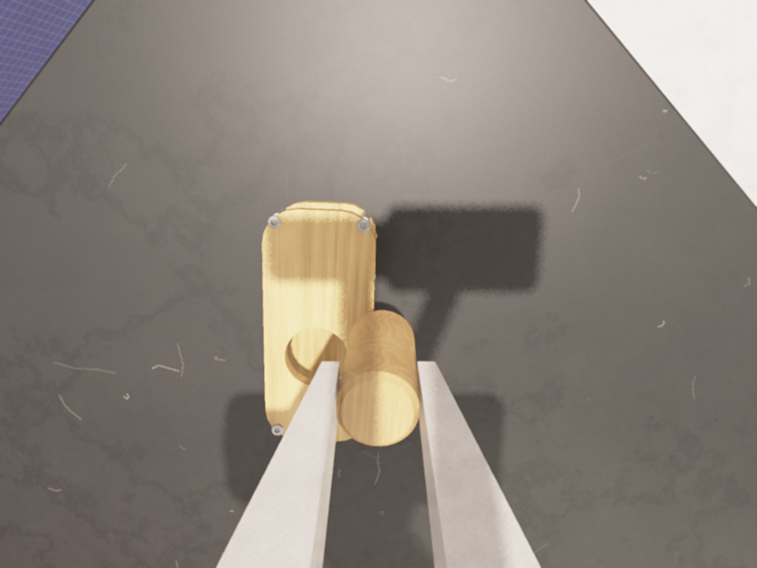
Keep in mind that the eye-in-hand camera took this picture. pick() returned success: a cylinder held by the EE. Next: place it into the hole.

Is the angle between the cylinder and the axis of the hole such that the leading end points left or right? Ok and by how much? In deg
1 degree right
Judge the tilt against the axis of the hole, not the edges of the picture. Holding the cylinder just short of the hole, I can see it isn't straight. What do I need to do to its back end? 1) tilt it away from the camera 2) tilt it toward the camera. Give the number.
2
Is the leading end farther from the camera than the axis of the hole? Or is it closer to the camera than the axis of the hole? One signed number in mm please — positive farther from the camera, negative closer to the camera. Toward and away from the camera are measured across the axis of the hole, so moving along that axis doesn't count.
-17.5
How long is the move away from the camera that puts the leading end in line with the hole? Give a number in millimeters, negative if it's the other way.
+17.5
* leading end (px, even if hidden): (382, 338)
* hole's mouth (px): (316, 357)
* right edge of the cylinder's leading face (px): (408, 343)
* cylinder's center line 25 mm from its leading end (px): (380, 364)
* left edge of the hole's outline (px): (284, 352)
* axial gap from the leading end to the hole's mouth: 8.9 mm
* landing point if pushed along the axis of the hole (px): (382, 331)
